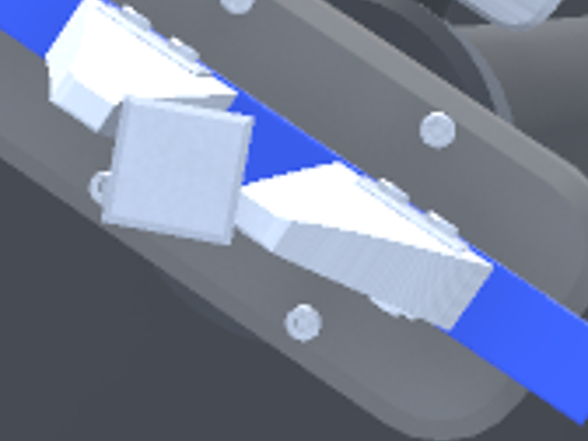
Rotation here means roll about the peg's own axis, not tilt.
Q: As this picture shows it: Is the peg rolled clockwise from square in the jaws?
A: no
